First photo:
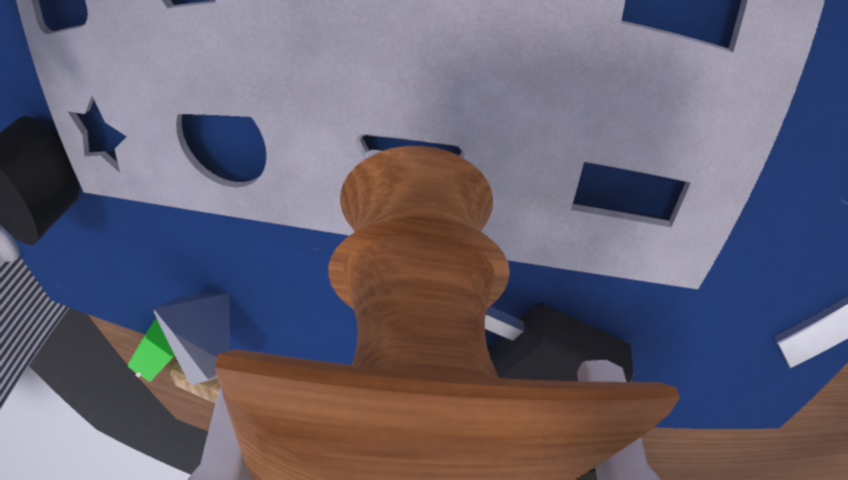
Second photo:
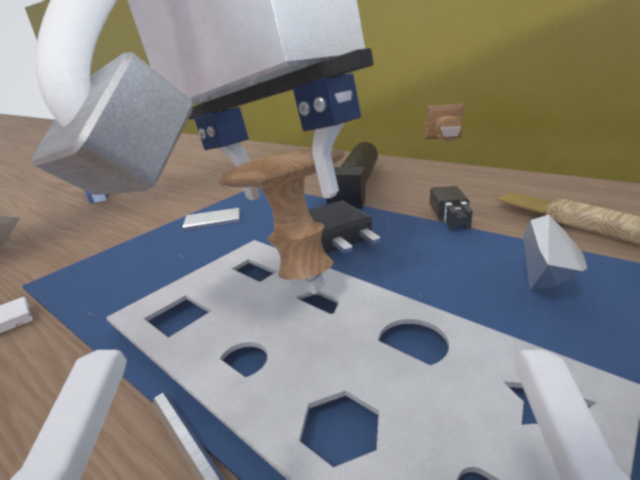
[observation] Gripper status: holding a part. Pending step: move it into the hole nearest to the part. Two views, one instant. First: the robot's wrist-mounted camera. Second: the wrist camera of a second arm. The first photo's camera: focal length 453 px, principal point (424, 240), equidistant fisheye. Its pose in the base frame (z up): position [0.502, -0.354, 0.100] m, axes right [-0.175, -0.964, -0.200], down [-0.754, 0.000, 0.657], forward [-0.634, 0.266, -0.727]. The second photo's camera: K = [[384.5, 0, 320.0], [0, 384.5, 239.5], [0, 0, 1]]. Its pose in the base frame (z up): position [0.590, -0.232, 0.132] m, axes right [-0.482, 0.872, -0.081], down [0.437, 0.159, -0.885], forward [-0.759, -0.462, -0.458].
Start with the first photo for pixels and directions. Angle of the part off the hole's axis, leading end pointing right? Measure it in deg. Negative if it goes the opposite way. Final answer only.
-13.4

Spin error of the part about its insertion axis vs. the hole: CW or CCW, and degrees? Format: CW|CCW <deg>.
CW 12.6

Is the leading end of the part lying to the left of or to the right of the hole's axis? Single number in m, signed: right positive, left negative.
0.003

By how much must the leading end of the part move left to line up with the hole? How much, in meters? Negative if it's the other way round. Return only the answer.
0.003

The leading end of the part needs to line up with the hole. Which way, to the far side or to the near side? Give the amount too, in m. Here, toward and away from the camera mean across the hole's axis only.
Far side, 0.004 m
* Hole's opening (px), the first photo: (409, 162)
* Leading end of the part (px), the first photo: (416, 175)
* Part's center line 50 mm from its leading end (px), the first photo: (423, 385)
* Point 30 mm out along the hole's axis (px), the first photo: (373, 244)
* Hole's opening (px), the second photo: (320, 299)
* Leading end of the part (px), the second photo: (309, 285)
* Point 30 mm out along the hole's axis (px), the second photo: (315, 250)
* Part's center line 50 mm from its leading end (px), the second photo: (284, 192)
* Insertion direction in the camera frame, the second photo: [0.08, 0.89, 0.46]
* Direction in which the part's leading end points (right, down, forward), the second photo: [0.23, 0.93, 0.28]
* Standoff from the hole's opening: 0.010 m
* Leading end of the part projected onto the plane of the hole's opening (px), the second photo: (311, 300)
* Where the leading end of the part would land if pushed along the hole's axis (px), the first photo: (424, 153)
